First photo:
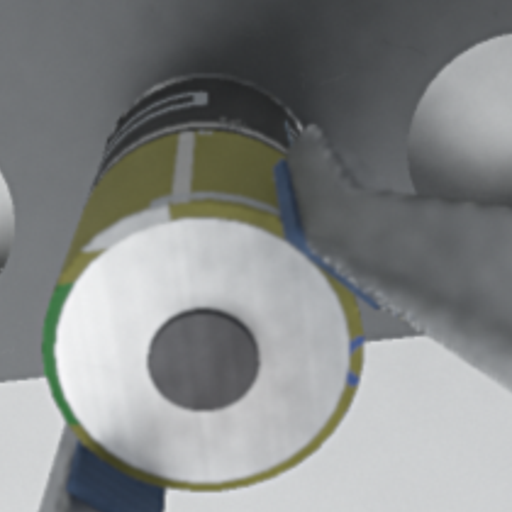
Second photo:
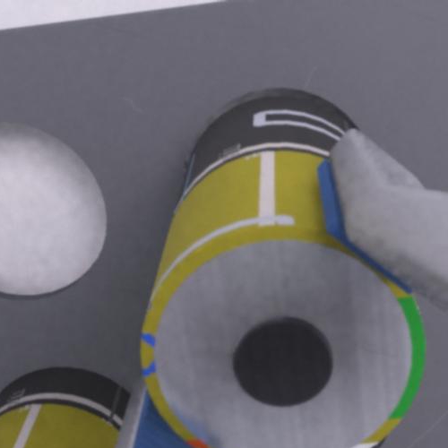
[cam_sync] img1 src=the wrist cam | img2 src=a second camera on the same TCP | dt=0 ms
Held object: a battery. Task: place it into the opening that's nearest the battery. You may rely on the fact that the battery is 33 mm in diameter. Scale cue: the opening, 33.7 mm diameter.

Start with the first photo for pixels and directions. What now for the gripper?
It's lined up and straight, so slide it straight in.
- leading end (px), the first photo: (207, 185)
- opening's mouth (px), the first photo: (208, 180)
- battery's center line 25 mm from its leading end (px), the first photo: (206, 239)
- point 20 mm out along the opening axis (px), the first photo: (206, 222)
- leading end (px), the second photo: (279, 190)
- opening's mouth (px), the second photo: (278, 183)
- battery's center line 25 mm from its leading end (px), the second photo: (280, 244)
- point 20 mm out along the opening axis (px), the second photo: (280, 222)
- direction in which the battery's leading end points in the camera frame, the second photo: [0.00, -0.45, 0.89]
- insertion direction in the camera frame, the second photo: [0.00, -0.44, 0.90]
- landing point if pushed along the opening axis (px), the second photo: (279, 185)
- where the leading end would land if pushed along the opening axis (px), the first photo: (207, 179)
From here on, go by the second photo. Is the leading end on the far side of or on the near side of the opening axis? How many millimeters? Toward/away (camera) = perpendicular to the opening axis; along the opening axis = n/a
0.2 mm to the far side
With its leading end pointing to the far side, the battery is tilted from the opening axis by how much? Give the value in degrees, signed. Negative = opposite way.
0
